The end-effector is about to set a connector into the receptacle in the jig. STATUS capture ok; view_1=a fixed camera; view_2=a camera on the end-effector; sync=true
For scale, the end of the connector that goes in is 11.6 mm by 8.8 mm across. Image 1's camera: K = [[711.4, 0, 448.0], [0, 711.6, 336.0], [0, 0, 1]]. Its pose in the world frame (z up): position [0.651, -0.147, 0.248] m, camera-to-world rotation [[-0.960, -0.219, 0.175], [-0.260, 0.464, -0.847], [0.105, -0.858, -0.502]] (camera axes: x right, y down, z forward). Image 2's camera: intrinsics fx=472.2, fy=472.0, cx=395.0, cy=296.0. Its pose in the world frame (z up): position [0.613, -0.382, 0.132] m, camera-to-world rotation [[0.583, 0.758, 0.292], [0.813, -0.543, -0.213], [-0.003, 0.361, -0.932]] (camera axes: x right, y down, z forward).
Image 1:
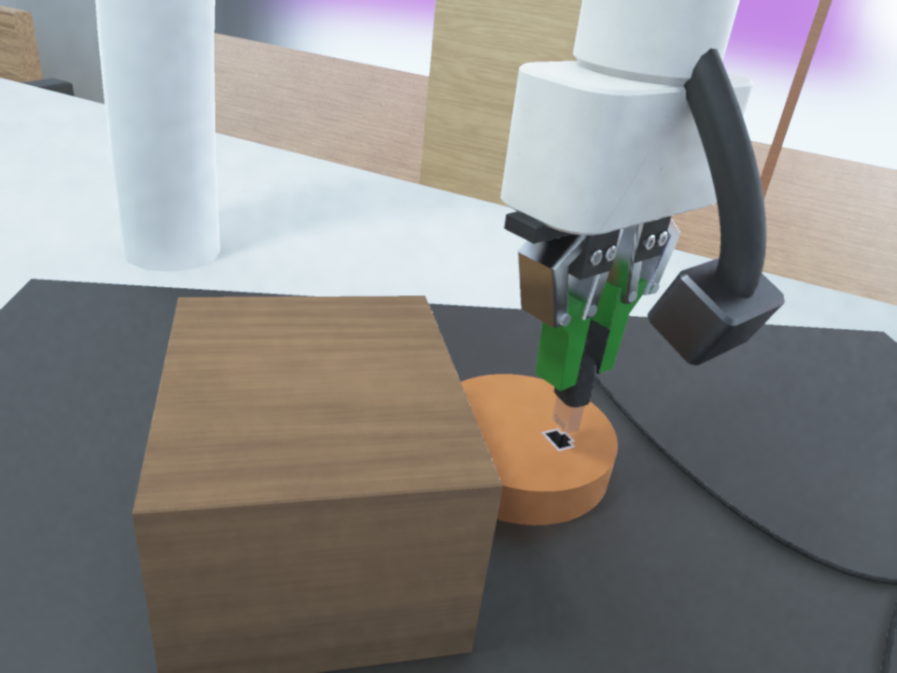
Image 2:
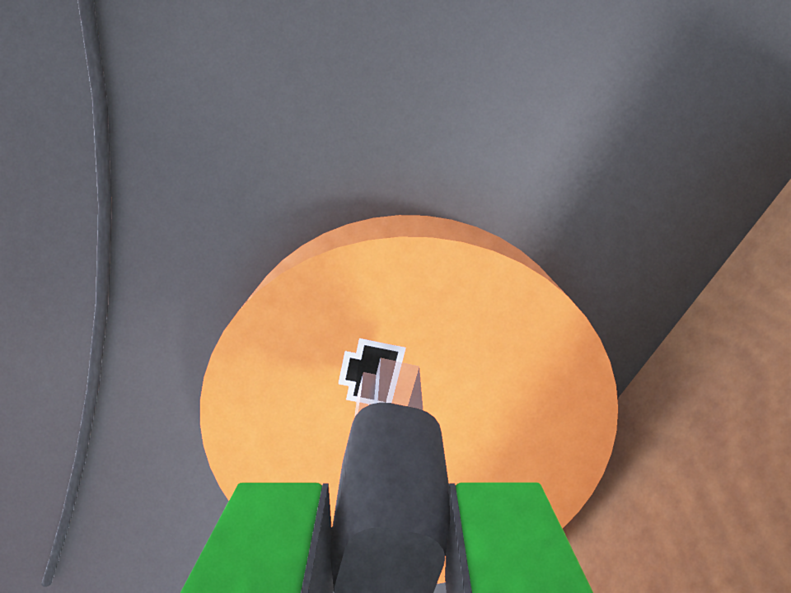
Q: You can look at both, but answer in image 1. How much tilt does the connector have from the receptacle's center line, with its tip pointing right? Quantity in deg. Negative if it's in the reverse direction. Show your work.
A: Tip at (564, 424)
20 mm back along its center line: (573, 387)
If it were straight, that would be at (573, 387)
The difference has a component of 0.1 px left
At about 2.39 px/mm, that's 0.1 / 2.39 = 0.0 mm
Its tail end leans asin(0.0 / 20) = 0° that way
Final answer: 0
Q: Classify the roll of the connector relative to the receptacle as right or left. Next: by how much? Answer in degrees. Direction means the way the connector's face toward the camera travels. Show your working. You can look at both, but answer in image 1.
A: Across its tip, its midline runs from (556, 426) to (573, 423)
Matched to the receptacle, that would run from (556, 427) to (573, 422)
So it's rolled about 1° left
Final answer: 1 degree left
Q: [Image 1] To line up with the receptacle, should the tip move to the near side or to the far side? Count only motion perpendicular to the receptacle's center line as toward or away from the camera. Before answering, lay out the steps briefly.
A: Image 1: tip at (564, 424), receptacle at (558, 439)
Image 2: tip at (392, 390), receptacle at (375, 374)
Let g be the gap along the axis, d the offset away from image 1's camera, and s the offset to the right in image 1
s ≈ 1.4 mm
In image 1 it looks 6.9 mm out along the axis: 0.8 g + 0.6 d = 6.9
In image 2 it looks 3.1 mm across the axis (right is positive): -0.76 d - 0.64 s = 3.1
Solving: g = 12.6 mm, d = -5.3 mm
Final answer: far side
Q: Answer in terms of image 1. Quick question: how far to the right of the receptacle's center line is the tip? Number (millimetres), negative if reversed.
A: 1.4
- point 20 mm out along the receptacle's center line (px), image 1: (566, 404)
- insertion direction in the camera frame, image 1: [-0.10, 0.86, 0.50]
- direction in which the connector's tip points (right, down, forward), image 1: [-0.10, 0.86, 0.50]
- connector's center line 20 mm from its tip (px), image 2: (390, 474)
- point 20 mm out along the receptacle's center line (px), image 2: (369, 438)
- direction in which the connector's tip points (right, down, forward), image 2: [0.00, -0.36, 0.93]
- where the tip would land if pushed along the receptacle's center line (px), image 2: (392, 355)
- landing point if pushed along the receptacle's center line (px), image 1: (559, 447)
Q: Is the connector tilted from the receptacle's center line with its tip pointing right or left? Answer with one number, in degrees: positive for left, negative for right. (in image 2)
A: 0
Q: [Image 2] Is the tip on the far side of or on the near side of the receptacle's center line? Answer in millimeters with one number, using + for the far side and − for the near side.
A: -4.4
